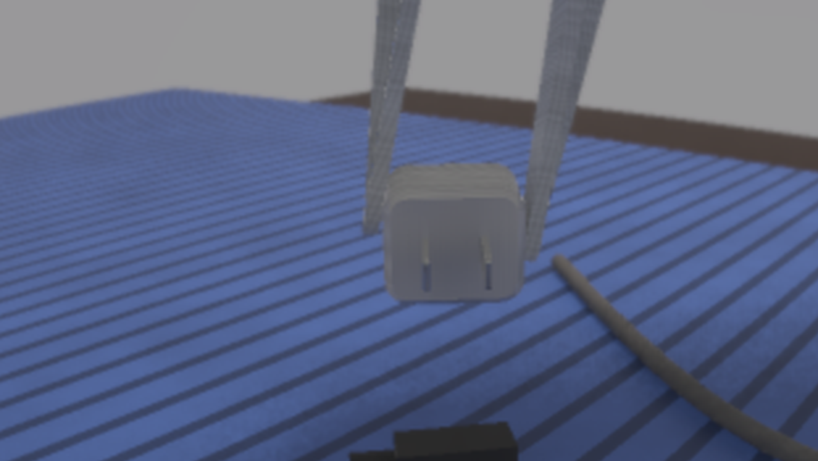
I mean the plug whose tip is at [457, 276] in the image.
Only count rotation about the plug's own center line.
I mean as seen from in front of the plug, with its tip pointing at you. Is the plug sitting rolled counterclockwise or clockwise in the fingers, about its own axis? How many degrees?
Counterclockwise, 12°
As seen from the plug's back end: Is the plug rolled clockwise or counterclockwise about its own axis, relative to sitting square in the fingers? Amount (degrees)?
Clockwise, 12°
